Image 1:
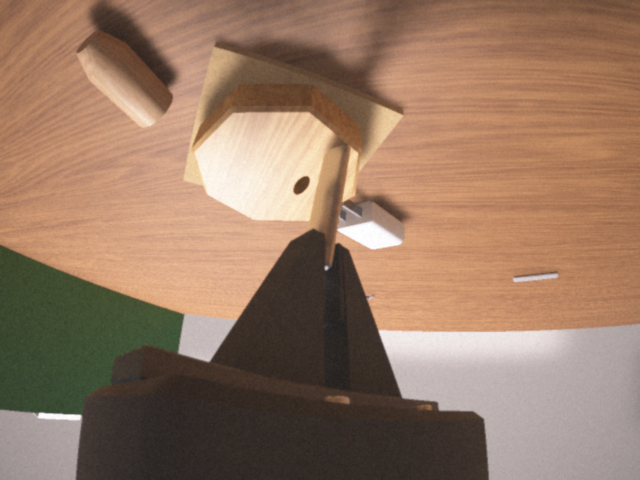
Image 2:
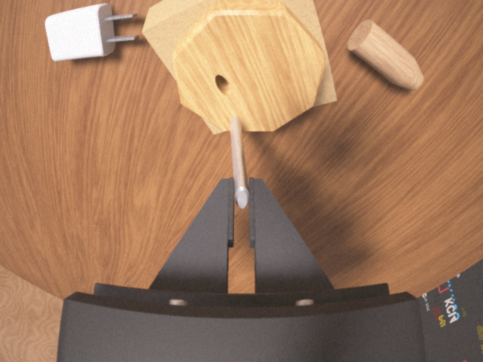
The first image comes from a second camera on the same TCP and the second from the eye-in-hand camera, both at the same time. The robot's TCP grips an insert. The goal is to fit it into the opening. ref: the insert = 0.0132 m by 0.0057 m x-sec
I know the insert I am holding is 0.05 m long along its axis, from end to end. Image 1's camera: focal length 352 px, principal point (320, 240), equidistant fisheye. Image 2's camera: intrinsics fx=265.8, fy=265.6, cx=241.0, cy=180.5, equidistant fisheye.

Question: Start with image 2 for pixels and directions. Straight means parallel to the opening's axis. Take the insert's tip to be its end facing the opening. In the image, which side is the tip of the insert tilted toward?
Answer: Left
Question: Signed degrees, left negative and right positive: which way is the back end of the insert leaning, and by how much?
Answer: +4°
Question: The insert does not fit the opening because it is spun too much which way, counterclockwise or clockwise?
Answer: clockwise
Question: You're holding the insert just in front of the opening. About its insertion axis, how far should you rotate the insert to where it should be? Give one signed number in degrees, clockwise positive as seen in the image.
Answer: -23°
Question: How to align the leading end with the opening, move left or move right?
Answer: left
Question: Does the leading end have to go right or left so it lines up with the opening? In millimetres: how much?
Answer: left, 7.3 mm
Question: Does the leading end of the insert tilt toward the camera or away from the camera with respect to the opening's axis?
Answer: away
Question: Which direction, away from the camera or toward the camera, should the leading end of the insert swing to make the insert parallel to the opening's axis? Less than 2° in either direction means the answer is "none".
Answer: toward
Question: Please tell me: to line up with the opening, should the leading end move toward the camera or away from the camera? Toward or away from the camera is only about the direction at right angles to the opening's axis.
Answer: toward
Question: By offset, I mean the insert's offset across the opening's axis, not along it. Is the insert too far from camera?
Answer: Yes
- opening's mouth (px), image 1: (301, 185)
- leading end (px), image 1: (337, 151)
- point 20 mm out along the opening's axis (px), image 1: (299, 223)
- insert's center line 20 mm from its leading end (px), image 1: (329, 192)
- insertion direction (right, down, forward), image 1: [0.01, -0.84, 0.54]
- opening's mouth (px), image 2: (223, 85)
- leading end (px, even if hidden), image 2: (235, 125)
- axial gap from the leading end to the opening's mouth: 1.0 mm
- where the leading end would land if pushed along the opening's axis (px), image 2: (235, 124)
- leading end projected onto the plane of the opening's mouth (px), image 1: (337, 150)
